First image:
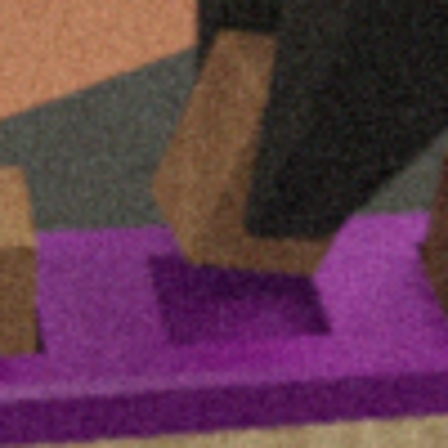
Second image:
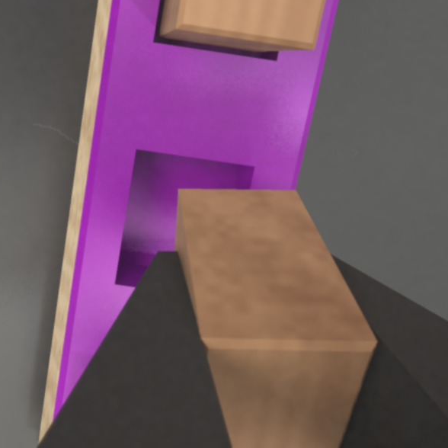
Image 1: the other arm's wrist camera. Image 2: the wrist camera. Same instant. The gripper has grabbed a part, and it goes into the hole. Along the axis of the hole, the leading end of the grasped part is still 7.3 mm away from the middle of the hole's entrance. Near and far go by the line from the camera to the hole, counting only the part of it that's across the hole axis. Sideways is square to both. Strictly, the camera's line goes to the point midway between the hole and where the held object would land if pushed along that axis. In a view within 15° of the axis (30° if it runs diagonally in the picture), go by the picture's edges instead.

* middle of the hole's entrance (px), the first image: (238, 294)
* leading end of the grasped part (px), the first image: (231, 235)
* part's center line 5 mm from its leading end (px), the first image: (242, 213)
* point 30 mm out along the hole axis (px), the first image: (256, 160)
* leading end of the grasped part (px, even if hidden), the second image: (228, 244)
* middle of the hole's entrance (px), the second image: (182, 227)
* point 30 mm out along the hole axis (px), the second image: (207, 295)
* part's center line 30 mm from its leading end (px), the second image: (264, 378)
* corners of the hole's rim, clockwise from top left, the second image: (136, 149), (254, 166), (226, 300), (114, 284)
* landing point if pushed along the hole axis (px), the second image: (221, 231)
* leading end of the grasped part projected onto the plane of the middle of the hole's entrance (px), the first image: (227, 265)
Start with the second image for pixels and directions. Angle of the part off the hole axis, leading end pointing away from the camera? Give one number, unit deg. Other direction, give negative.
-15
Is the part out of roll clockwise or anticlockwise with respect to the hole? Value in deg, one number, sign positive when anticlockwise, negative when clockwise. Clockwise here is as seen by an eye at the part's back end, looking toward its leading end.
8
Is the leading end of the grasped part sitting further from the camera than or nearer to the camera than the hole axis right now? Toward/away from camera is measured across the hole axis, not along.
further
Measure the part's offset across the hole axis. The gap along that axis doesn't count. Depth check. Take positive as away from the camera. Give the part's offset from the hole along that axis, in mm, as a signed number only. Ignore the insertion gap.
+4
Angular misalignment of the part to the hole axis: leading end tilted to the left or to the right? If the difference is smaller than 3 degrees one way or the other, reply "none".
right
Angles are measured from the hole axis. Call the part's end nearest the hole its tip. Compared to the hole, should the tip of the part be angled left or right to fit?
Left.
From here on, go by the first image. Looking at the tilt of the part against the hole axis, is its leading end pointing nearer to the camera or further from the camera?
nearer
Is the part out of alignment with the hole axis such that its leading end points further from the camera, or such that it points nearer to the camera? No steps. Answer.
nearer
